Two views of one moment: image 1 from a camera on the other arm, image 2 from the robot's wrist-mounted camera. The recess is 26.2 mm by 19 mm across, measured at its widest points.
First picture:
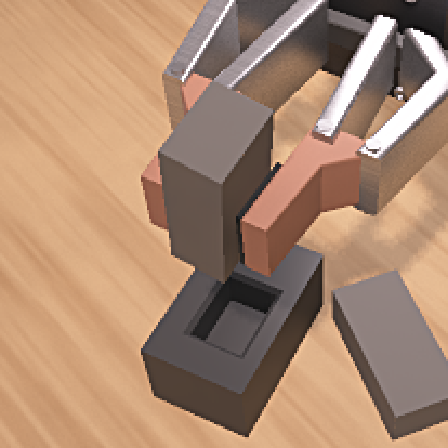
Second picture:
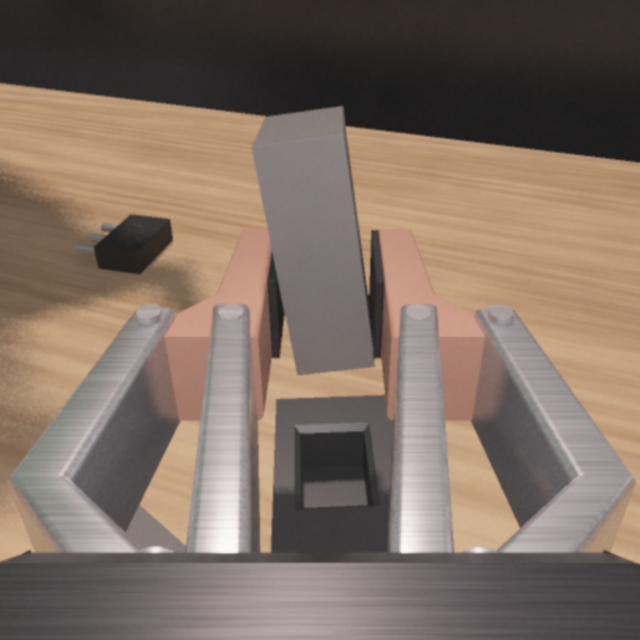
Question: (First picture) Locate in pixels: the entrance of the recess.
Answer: (233, 312)
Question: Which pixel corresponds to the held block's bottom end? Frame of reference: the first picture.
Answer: (220, 237)
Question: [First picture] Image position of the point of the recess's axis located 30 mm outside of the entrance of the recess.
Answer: (226, 259)
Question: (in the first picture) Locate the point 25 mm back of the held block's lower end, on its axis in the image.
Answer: (218, 193)
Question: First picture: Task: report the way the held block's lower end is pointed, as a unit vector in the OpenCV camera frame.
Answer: [-0.06, 0.42, 0.90]
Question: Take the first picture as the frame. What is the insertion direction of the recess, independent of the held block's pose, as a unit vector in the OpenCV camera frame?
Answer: [0.01, 0.56, 0.83]
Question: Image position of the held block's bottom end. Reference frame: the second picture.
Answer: (336, 341)
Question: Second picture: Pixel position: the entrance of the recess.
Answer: (334, 462)
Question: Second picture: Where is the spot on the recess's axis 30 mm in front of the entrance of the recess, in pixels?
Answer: (334, 381)
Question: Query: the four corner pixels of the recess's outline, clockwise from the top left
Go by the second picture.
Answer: (300, 429), (364, 426), (373, 500), (300, 503)
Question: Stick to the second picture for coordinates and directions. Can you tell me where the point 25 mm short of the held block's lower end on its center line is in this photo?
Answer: (321, 250)
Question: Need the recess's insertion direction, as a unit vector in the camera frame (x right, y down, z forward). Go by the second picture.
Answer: [0.00, 0.85, 0.52]
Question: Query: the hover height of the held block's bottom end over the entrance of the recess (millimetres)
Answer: 42.1
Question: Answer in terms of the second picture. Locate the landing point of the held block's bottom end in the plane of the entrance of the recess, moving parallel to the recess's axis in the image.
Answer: (336, 459)
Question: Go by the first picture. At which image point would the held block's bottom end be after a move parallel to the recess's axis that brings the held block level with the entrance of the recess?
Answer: (230, 313)
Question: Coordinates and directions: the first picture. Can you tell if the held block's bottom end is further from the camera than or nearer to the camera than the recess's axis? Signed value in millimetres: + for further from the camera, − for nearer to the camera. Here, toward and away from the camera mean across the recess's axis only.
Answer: -0.6
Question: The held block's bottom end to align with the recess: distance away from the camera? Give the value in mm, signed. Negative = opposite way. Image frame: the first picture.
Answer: 0.6
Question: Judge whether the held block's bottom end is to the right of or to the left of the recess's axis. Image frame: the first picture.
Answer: Left
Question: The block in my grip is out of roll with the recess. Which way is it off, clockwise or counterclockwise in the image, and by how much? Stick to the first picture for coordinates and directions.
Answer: Clockwise, by 3°.
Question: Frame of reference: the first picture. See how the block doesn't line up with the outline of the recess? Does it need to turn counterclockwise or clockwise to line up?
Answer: counterclockwise
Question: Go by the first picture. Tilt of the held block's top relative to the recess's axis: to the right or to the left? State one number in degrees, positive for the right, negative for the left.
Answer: 3
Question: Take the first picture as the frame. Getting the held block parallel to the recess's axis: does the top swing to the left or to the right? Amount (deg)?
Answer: 3° left
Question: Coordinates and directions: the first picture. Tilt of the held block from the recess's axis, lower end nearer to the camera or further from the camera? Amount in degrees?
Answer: 9° further
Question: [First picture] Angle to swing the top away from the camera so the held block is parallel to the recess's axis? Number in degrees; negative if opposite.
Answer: 9
